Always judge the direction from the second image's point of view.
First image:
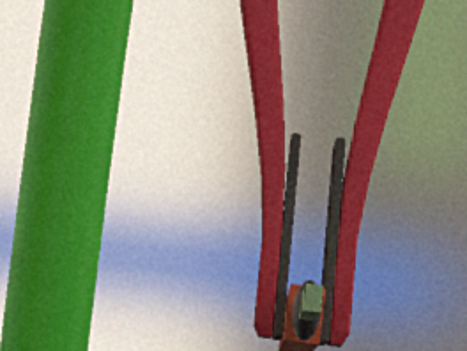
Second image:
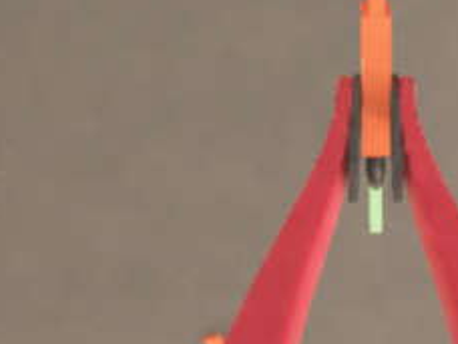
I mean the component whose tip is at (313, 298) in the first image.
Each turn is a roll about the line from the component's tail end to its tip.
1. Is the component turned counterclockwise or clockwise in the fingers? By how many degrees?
2° counterclockwise
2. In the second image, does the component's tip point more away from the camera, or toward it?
away
